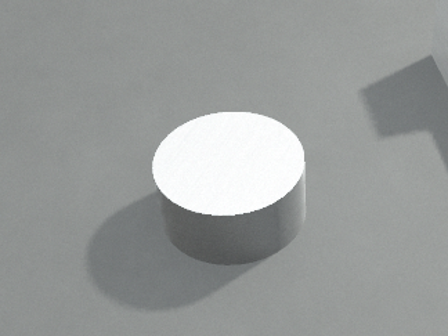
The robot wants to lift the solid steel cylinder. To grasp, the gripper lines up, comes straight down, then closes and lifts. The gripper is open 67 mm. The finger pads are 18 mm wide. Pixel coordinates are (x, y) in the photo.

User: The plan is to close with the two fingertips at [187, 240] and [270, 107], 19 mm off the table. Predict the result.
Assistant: It's held firmly, and lifts cleanly.
